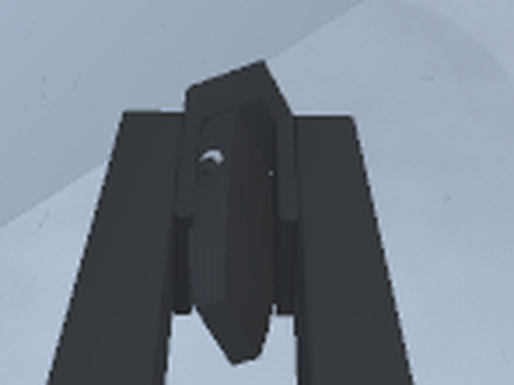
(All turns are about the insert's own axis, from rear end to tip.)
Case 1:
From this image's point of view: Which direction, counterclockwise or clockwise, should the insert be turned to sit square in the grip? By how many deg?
clockwise, 26°
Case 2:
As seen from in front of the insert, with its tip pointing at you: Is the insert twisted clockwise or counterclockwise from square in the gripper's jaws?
clockwise
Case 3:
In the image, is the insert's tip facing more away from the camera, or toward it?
away
